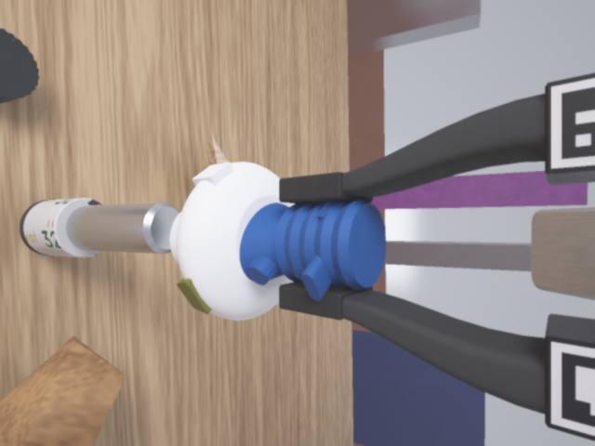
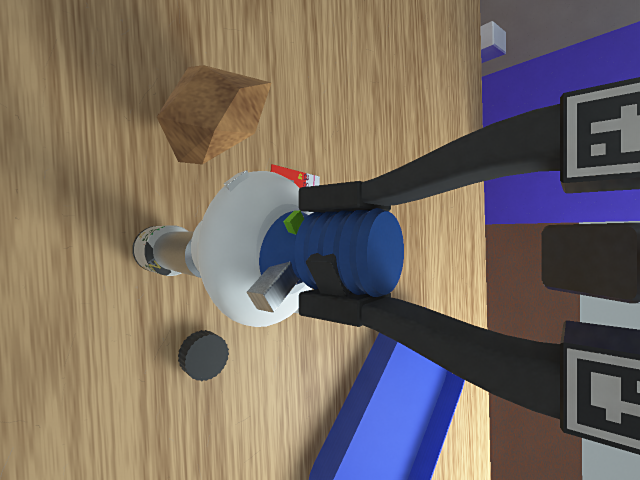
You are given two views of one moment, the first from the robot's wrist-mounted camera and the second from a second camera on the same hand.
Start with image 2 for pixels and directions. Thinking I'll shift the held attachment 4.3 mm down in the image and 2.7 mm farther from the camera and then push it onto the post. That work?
Not yet. Tilt the held attachment's tail end 12° closer to the camera, pivoting on its leading end. Then make that move, and guide it straight on.
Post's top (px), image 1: (168, 228)
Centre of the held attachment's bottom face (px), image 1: (200, 238)
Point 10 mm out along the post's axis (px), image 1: (185, 228)
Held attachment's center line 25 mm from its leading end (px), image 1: (241, 240)
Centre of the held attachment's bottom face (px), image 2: (221, 246)
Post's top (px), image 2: (210, 255)
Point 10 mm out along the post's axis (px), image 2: (219, 256)
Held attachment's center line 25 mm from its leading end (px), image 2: (261, 248)
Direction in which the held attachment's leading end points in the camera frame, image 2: [-0.79, 0.00, 0.62]
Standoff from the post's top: 16.6 mm
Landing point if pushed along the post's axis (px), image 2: (206, 245)
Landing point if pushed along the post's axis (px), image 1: (171, 238)
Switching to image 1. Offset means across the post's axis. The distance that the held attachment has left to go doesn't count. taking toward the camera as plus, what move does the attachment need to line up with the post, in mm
+2.3 mm
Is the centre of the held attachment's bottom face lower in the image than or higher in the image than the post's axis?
Lower
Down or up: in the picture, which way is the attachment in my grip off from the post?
down
